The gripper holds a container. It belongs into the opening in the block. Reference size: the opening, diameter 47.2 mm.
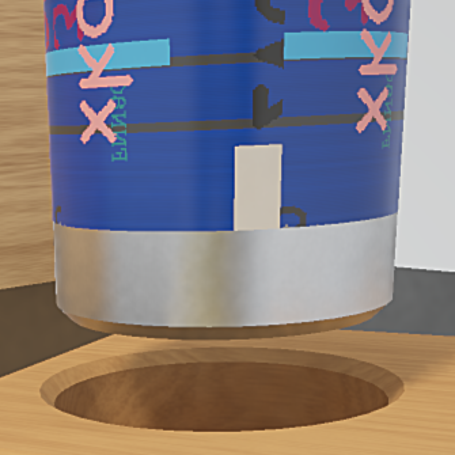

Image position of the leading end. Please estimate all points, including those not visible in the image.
[221, 310]
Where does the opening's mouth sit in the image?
[217, 383]
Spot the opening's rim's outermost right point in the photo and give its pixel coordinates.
[387, 381]
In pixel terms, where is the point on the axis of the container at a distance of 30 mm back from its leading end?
[222, 80]
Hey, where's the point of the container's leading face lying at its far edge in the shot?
[221, 288]
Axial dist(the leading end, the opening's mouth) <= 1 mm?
No
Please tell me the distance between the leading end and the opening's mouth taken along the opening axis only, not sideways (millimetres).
10.4 mm
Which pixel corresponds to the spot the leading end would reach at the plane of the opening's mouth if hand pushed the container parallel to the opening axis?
[220, 383]
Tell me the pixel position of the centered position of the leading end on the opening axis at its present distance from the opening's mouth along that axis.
[218, 310]
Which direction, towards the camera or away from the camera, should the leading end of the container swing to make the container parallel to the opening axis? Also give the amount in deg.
0 degrees
